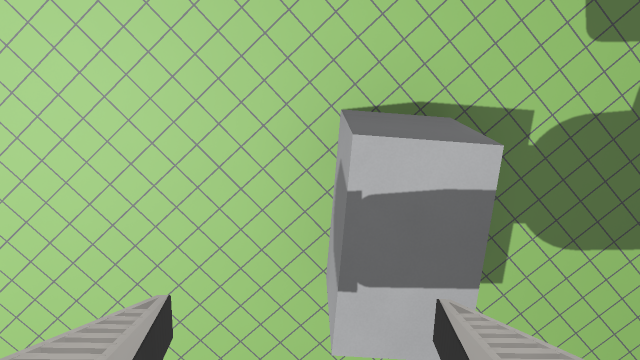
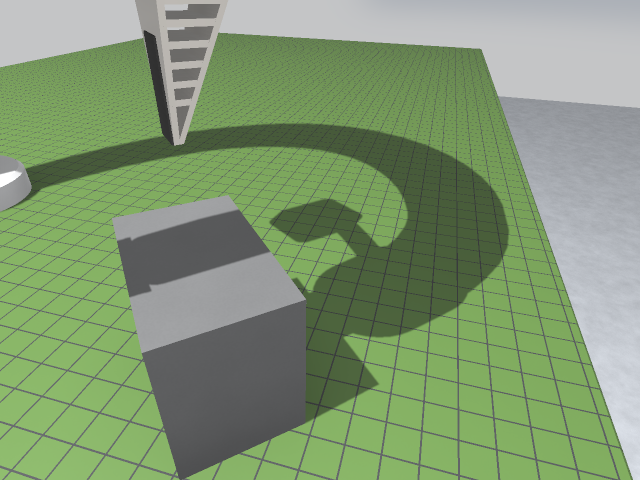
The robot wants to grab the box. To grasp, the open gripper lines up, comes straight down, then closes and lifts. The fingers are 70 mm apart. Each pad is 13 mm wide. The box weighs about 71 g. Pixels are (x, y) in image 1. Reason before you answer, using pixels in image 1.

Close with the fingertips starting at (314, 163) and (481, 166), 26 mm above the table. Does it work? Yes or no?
Way in: clear.
The fingers overlap it by 40 mm from their tips.
Width at the pads: 50 mm
Once gripped, the pads press on it head-on.
Weight: about 71 g
Center of mass: (397, 223), 24 mm horizontally from the middle of where it's gripped
The pads can hold that.
Answer: Yes
